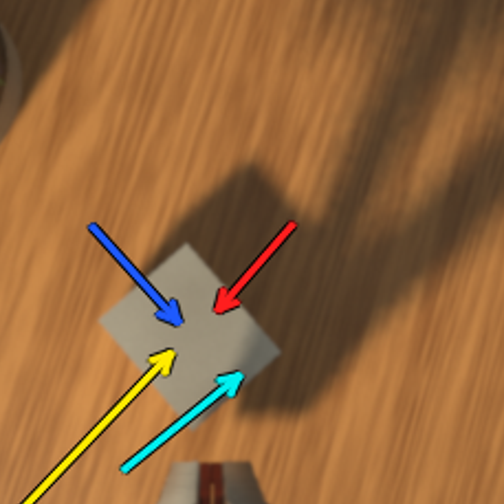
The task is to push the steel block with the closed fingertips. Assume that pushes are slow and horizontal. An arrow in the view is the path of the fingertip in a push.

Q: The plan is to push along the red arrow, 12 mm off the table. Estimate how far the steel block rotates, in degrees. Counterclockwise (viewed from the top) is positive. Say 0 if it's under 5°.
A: 0
